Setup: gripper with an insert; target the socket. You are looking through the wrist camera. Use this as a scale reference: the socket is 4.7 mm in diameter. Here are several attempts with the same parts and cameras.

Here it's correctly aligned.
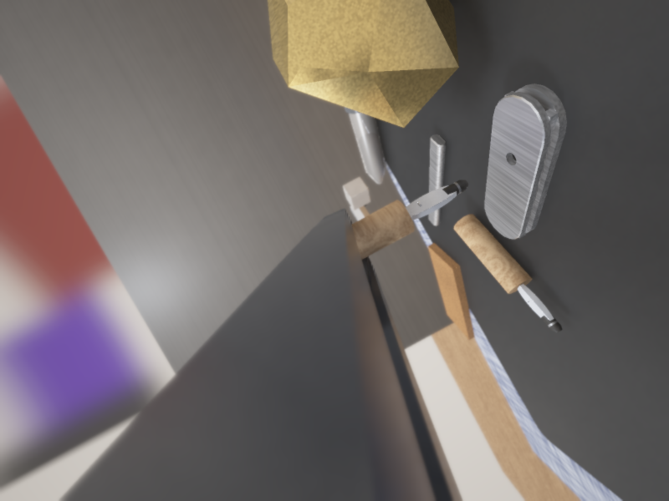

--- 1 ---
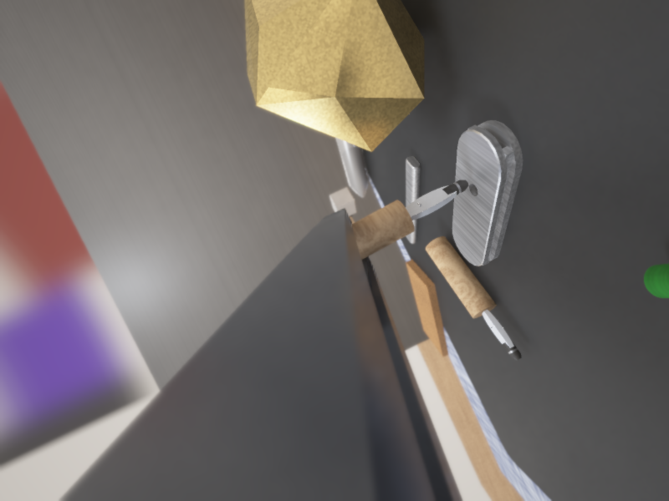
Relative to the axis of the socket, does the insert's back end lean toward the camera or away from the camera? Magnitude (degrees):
away, 2 degrees
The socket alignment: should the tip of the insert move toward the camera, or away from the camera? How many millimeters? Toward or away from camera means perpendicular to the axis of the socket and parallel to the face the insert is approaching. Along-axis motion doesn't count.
away, 1.9 mm
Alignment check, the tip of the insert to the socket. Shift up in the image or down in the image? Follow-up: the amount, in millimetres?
down, 3.1 mm

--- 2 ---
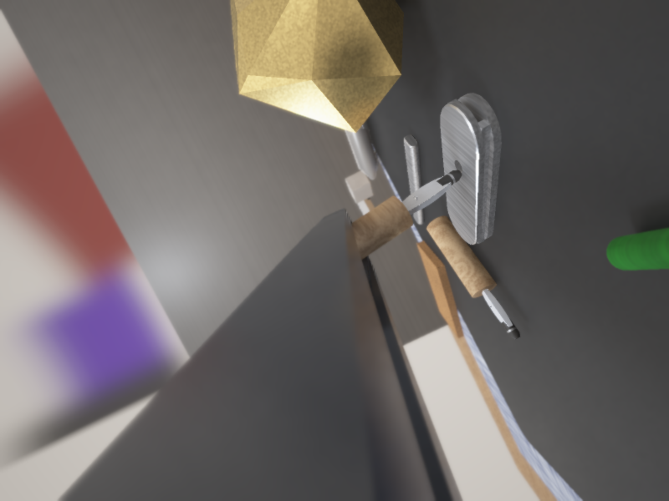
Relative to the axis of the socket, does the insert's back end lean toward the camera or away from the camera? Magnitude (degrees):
toward, 6 degrees
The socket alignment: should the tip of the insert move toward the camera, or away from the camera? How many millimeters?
toward, 0.8 mm
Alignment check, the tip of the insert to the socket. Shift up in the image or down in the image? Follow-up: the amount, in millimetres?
up, 2.1 mm

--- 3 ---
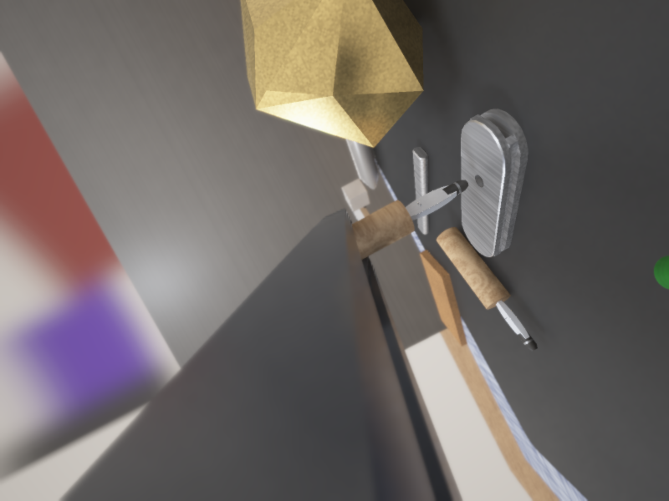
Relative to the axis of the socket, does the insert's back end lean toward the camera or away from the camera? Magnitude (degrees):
toward, 2 degrees
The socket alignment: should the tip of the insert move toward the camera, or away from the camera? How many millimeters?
toward, 0.4 mm
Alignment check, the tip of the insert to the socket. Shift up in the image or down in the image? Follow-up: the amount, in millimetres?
down, 1.4 mm

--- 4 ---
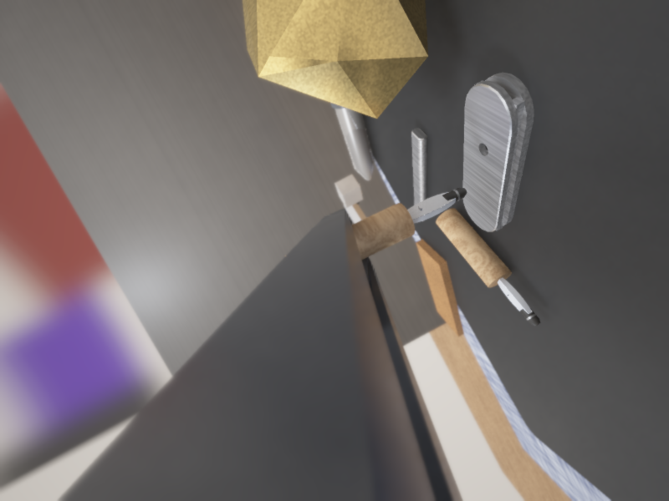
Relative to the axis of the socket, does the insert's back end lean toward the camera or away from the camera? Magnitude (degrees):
toward, 5 degrees
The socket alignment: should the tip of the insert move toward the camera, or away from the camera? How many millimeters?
toward, 4.1 mm
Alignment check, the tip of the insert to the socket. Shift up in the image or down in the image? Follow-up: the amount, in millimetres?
up, 9.5 mm
